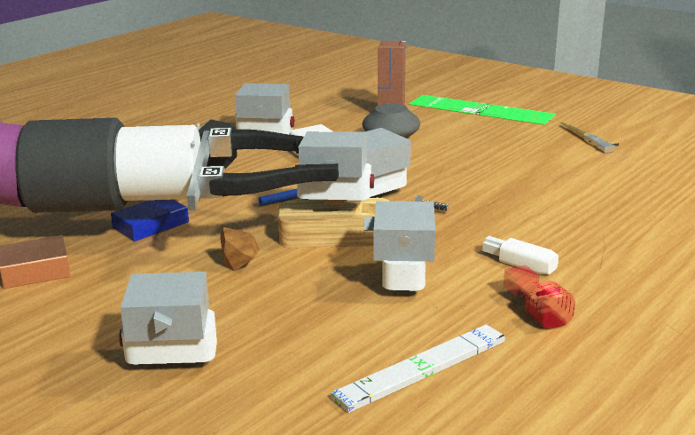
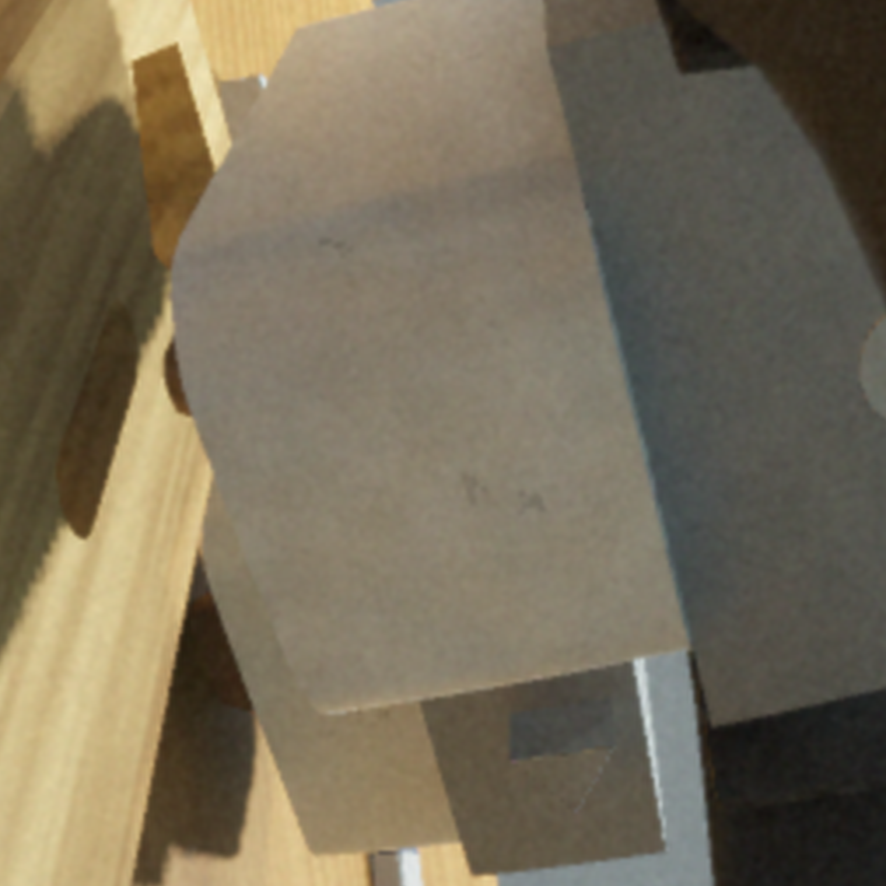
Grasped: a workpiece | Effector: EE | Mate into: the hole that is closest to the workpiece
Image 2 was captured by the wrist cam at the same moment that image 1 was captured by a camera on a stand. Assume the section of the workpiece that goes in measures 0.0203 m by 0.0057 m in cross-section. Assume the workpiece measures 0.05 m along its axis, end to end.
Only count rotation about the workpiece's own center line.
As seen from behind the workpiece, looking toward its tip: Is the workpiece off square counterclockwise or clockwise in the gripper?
clockwise

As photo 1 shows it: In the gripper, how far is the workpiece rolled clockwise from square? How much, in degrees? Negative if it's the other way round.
8.5

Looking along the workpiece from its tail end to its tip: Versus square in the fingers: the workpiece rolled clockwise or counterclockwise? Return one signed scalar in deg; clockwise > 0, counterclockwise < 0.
8.5

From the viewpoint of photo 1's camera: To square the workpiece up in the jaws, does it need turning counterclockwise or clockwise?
counterclockwise
